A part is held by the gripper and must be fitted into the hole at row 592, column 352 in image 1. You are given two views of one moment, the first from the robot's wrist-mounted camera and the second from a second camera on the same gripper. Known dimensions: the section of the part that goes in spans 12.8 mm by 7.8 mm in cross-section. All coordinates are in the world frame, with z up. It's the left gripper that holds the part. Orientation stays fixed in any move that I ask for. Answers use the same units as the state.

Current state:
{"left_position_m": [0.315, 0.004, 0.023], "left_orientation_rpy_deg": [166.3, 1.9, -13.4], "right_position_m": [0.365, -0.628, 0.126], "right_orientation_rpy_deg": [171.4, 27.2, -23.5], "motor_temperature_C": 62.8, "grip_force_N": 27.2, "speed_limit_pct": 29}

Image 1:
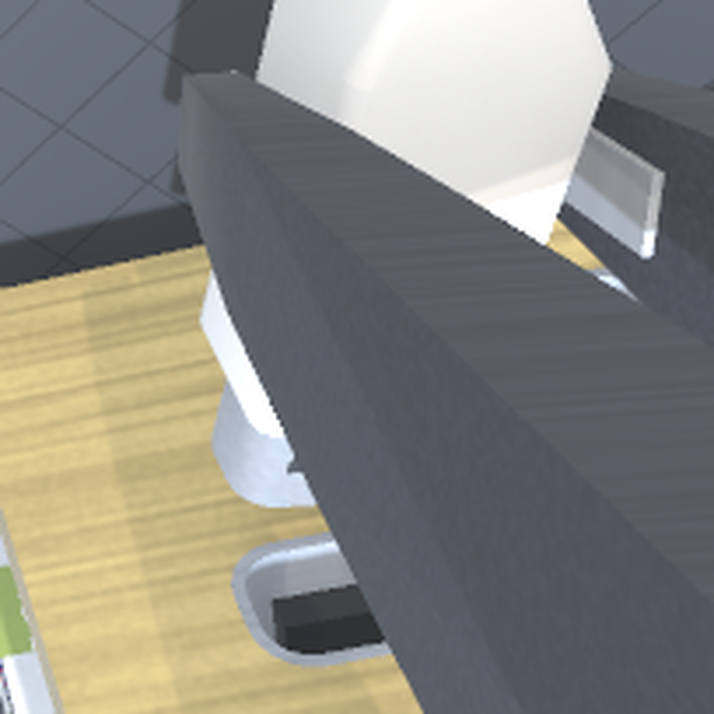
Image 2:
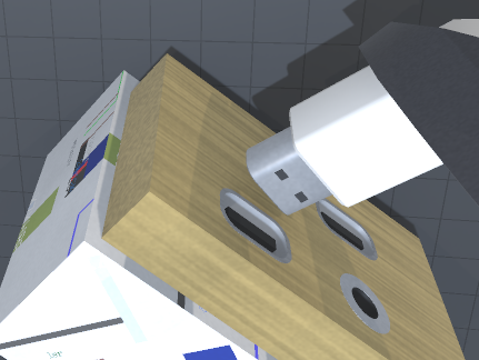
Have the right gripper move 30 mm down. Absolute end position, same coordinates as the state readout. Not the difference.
[0.365, -0.628, 0.096]
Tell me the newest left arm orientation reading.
[166.3, 1.9, -13.4]
